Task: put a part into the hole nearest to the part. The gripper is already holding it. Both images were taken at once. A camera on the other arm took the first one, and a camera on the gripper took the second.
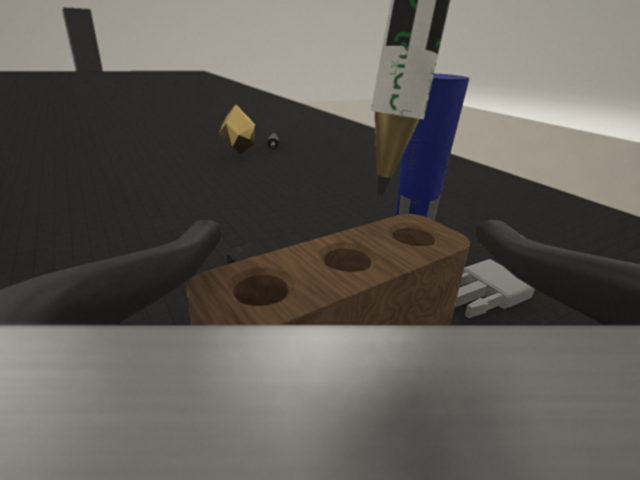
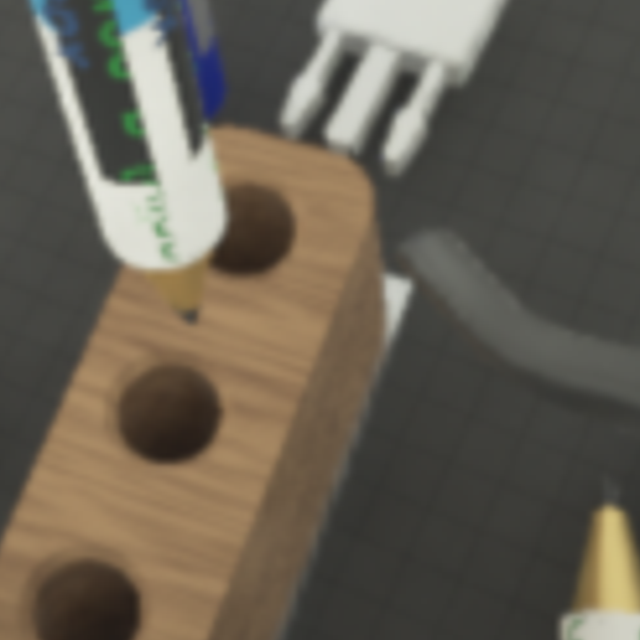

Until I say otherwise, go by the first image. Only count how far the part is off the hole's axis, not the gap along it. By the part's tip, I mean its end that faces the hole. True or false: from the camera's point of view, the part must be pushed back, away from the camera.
False

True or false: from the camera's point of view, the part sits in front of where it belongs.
False

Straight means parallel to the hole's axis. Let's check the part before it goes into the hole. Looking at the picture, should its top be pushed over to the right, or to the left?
Left

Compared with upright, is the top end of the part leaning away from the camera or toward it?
away
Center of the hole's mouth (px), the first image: [347, 256]
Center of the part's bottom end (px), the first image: [380, 194]
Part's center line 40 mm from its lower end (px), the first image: [409, 53]
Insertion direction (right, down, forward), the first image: [-0.04, 0.89, 0.46]
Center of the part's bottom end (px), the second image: [191, 321]
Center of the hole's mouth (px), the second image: [167, 409]
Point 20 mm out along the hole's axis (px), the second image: [142, 361]
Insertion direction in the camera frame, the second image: [0.26, 0.43, 0.86]
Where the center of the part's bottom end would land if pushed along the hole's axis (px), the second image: [214, 377]
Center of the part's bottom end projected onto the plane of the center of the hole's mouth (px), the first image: [373, 256]
